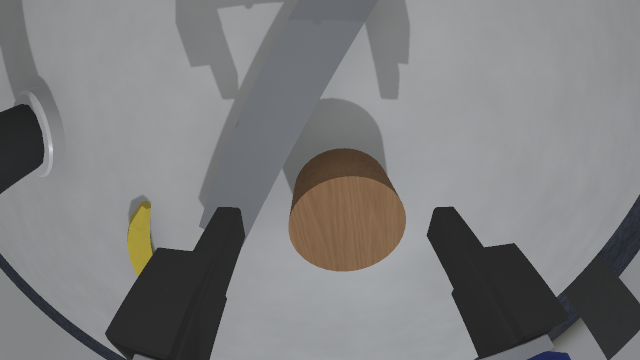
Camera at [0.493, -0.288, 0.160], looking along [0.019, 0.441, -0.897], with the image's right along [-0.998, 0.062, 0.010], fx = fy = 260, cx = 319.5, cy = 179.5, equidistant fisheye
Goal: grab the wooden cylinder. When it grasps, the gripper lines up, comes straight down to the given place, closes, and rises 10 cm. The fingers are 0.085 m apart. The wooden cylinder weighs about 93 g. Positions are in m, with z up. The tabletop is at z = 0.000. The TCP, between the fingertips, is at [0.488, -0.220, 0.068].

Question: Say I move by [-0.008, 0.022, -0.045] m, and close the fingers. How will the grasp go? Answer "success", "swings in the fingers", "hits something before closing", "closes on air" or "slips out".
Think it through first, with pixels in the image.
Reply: Open fingertips: [280, 209] and [410, 208]
Their height above the table: 0.022 m
Way in: clear.
The fingers overlap it by 0.020 m from their tips.
Width at the pads: 0.067 m
Once gripped, the pads press on it head-on.
Weight: about 93 g
Center of mass: [344, 210], 0.002 m horizontally from the middle of where it's gripped
The pads can hold that.
Answer: success

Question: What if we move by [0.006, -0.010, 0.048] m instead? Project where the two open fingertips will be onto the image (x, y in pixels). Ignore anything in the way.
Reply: [181, 285] and [466, 283]

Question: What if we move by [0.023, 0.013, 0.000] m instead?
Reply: [206, 244] and [379, 247]

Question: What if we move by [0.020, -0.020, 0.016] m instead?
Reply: [176, 203] and [403, 205]

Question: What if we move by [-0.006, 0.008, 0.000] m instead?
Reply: [259, 234] and [437, 232]
